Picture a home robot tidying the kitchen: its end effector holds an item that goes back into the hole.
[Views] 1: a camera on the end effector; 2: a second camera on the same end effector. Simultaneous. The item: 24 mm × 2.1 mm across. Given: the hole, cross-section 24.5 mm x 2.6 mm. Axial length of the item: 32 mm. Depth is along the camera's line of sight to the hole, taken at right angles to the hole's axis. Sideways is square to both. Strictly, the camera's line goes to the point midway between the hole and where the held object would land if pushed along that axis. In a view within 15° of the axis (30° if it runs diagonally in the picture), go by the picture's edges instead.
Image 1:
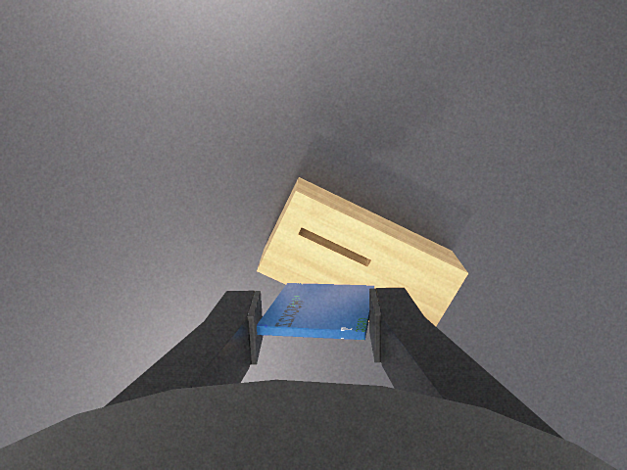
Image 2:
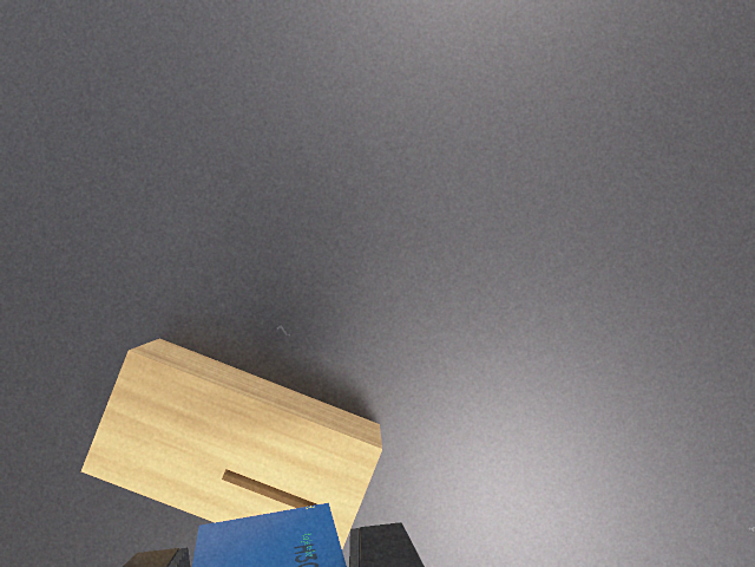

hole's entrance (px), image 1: (334, 247)
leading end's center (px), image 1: (330, 287)
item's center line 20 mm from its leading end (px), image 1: (318, 313)
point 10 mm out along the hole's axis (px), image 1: (335, 257)
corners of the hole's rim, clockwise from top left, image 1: (301, 227), (371, 260), (367, 267), (297, 234)
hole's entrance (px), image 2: (274, 493)
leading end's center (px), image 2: (265, 518)
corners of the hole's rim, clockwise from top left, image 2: (225, 468), (328, 508), (323, 518), (221, 479)
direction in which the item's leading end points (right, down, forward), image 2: [-0.19, -0.09, 0.98]
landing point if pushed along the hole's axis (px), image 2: (281, 476)
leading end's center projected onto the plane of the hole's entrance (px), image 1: (329, 258)

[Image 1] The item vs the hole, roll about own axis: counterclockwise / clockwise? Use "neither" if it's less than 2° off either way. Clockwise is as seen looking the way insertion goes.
counterclockwise

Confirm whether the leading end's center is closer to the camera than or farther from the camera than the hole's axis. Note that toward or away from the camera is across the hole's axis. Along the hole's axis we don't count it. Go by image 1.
farther

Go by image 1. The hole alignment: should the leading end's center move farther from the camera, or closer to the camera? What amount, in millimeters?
3.6 mm closer

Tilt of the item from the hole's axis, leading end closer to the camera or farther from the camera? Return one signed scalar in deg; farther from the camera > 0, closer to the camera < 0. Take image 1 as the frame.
5

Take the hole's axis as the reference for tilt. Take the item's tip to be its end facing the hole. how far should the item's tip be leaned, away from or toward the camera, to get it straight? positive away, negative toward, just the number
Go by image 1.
-5°

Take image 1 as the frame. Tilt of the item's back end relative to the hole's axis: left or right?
left

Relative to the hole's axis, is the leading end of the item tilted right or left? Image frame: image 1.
right
